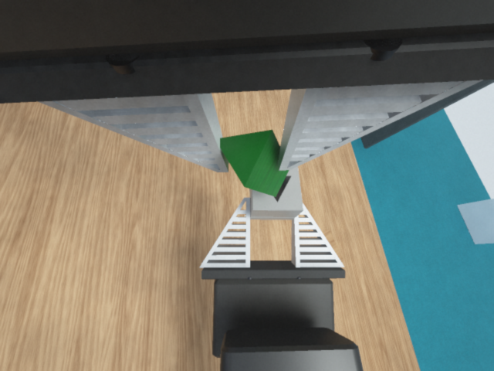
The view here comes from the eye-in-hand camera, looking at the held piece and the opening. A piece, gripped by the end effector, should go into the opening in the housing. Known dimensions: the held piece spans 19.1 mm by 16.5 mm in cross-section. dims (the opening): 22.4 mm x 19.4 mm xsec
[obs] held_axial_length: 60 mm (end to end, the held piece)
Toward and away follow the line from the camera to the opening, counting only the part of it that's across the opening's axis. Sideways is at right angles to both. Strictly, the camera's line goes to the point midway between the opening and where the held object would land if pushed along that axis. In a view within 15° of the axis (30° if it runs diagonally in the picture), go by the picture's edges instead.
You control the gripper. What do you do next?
Swing the piece's tail end 11° right and 24° farther from the camera, pivoting on its tip. Move the piece 2 mm right and 4 mm farther from the camera. Then push it straight in.

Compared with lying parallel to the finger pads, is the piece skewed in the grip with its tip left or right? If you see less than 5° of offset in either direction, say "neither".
Right

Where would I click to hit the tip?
[274, 178]

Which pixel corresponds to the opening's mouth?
[276, 184]

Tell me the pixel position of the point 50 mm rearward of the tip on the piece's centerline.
[251, 159]

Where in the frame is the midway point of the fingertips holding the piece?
[253, 165]

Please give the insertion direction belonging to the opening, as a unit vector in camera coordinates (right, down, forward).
[-0.05, 0.40, 0.92]

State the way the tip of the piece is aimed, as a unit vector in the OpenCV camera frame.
[0.30, 0.11, 0.95]

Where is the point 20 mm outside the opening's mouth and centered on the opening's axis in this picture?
[282, 170]

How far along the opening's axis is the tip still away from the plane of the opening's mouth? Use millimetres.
13 mm

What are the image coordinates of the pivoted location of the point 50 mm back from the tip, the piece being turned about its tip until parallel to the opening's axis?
[299, 120]

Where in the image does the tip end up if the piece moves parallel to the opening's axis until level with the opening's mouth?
[271, 187]

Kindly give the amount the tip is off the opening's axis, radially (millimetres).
4 mm
